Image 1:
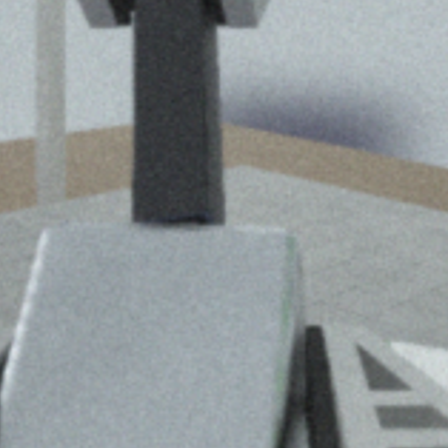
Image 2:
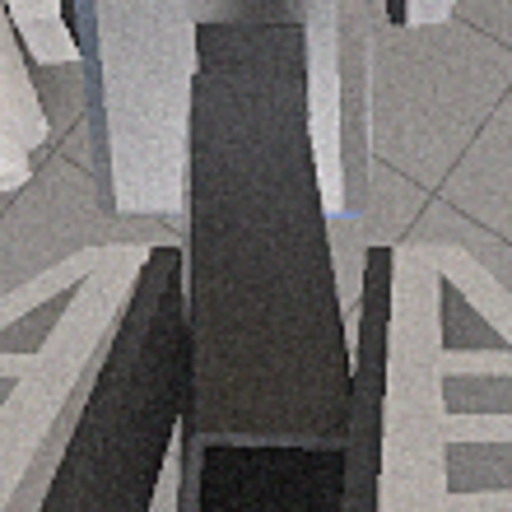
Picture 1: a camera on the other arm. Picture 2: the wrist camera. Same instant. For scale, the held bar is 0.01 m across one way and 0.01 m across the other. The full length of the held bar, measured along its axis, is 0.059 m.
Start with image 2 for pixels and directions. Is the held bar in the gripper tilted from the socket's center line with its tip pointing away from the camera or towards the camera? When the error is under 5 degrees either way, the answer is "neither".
Away

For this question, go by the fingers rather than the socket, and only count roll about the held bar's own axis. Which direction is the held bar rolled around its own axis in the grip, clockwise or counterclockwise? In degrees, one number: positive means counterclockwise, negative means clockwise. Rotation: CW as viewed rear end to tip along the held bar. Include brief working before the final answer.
Across its tip, its midline runs from (186, 122) to (296, 130)
Square in the fingers, that would run from (186, 129) to (297, 124)
So it's rolled about 8° clockwise
Answer: -8

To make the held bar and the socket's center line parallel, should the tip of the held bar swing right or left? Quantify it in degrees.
6 degrees right

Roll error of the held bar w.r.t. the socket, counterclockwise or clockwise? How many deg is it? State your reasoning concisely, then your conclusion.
Across its tip, its midline runs from (186, 122) to (296, 130)
Matched to the socket, that would run from (186, 130) to (297, 123)
So it's rolled about 8° clockwise
Answer: 8 degrees clockwise
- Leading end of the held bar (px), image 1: (180, 234)
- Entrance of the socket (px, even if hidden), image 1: (169, 304)
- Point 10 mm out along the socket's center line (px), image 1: (180, 235)
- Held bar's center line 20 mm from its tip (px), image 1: (177, 104)
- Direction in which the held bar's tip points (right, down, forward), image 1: [0.06, 0.86, -0.51]
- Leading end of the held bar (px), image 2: (242, 126)
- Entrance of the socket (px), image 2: (251, 72)
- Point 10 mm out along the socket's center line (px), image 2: (241, 125)
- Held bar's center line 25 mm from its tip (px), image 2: (251, 249)
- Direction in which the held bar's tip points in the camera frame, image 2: [-0.16, -0.34, 0.93]
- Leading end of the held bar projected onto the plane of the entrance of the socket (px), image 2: (252, 73)
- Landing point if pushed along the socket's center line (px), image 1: (169, 304)

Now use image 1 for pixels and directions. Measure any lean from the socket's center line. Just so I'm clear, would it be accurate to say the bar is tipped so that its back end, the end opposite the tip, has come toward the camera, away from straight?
Yes

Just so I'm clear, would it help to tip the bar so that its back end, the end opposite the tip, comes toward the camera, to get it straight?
No
